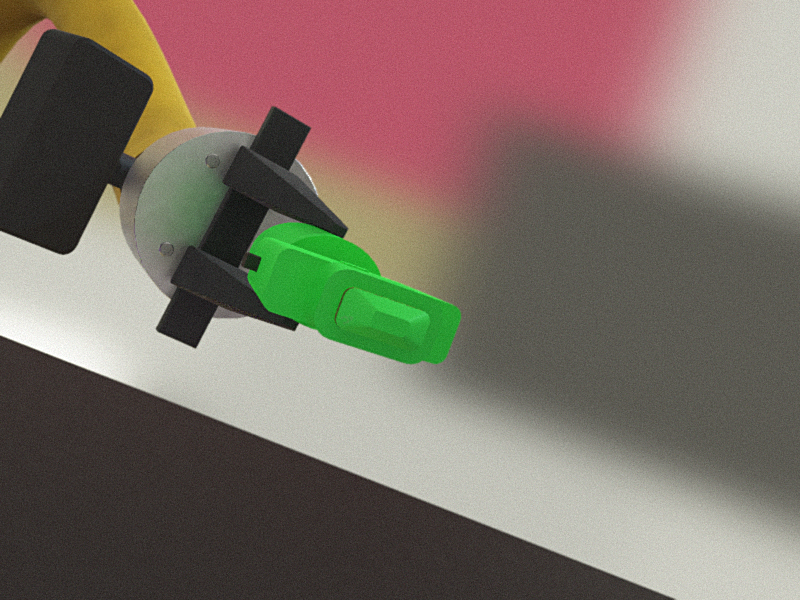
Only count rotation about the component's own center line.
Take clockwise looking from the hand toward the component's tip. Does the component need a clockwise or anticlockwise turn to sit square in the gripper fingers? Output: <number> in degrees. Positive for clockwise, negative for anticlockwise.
-8
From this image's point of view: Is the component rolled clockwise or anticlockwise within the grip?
anticlockwise
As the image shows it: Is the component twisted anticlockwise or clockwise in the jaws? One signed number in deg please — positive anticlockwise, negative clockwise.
+8
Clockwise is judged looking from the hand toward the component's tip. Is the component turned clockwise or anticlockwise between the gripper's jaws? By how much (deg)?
8° clockwise
